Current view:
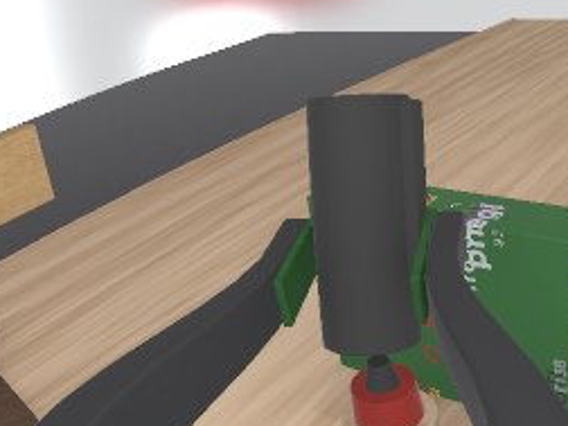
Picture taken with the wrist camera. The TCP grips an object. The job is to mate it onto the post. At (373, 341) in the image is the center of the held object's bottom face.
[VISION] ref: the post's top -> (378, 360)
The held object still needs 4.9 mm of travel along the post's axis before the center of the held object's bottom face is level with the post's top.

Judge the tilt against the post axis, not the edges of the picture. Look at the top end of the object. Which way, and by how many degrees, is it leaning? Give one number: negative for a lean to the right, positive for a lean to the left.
-6°
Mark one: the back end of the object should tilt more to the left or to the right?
left
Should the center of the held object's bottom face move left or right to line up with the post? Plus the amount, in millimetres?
right, 0.3 mm
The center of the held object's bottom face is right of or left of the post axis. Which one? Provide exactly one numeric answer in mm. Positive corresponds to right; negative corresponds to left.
-0.3
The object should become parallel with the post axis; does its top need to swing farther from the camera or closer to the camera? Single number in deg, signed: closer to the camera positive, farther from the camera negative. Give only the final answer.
18
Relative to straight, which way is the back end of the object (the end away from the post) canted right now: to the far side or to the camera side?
Far side
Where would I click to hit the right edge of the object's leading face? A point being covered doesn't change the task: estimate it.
(422, 337)
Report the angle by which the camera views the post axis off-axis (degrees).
55°
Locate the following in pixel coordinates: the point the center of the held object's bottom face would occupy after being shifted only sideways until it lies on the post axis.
(374, 341)
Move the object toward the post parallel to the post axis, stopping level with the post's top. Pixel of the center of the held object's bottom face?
(376, 360)
